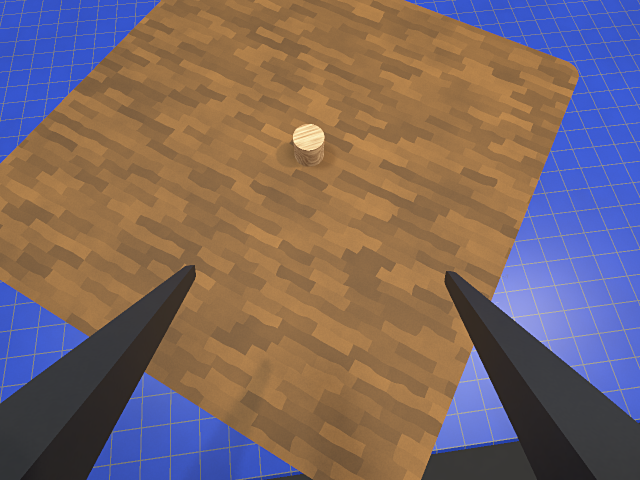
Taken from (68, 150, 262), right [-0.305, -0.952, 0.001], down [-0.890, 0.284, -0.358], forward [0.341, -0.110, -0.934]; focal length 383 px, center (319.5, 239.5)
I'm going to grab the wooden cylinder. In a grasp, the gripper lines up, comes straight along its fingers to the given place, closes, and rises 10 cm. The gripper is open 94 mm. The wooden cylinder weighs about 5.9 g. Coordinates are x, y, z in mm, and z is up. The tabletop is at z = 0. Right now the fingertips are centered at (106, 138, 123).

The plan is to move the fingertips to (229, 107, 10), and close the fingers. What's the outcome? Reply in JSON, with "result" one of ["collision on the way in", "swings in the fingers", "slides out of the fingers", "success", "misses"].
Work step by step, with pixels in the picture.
Open fingertips: (248, 154) and (370, 157)
Their height above the table: 10 mm
Way in: clear.
The fingers overlap it by 7 mm from their tips.
They meet a corner or a slope.
That's too steep for friction to hold.
Answer: {"result": "slides out of the fingers"}
